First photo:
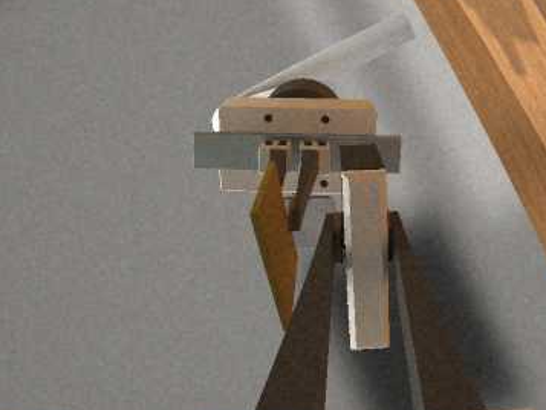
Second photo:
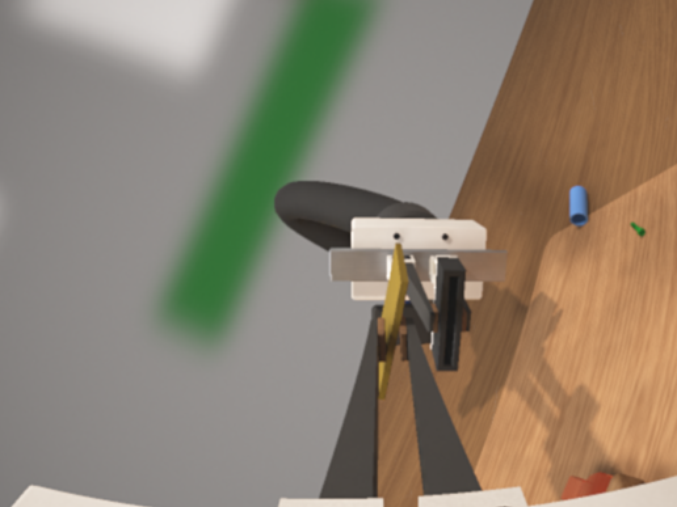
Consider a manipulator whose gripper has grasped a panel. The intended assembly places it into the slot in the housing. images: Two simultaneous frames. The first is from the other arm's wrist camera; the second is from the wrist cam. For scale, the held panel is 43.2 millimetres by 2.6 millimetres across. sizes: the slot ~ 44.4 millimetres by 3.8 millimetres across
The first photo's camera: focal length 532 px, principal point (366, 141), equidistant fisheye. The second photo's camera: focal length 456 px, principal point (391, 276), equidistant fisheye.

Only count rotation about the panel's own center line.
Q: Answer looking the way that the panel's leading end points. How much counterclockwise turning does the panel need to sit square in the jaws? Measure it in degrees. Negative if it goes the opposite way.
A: 13
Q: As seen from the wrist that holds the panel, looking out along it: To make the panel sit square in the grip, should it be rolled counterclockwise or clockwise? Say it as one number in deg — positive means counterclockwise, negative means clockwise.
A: 13
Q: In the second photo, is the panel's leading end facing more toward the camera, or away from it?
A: Away
